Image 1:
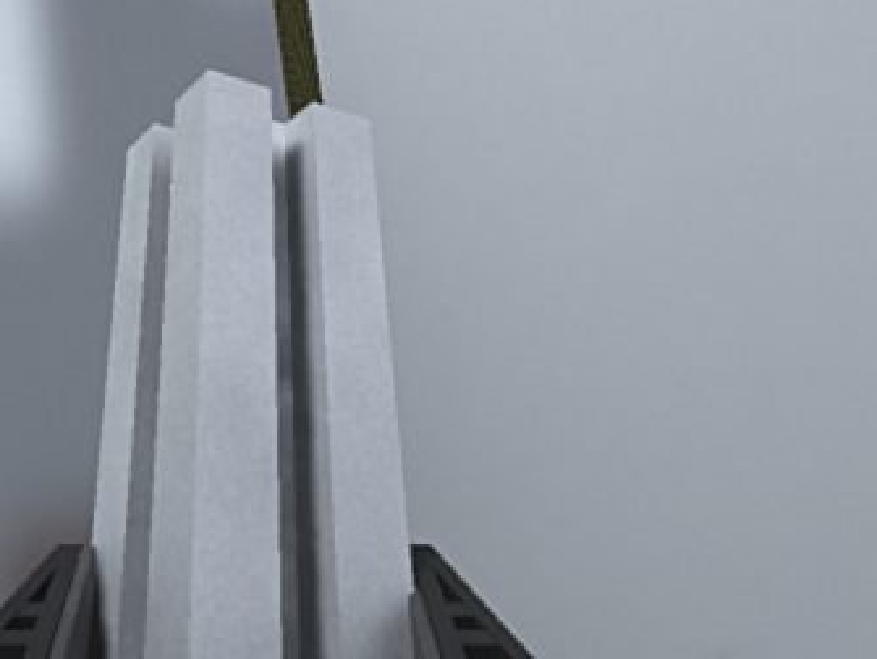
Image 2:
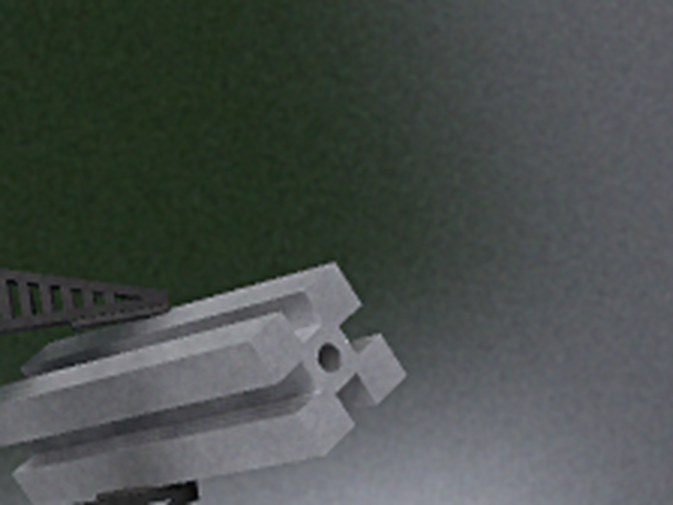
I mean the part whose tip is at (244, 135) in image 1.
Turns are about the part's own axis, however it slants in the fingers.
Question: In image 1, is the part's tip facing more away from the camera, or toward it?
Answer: Away
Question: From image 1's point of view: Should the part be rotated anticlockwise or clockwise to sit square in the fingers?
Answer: Anticlockwise
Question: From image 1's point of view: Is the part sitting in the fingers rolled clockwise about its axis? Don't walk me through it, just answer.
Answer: Yes
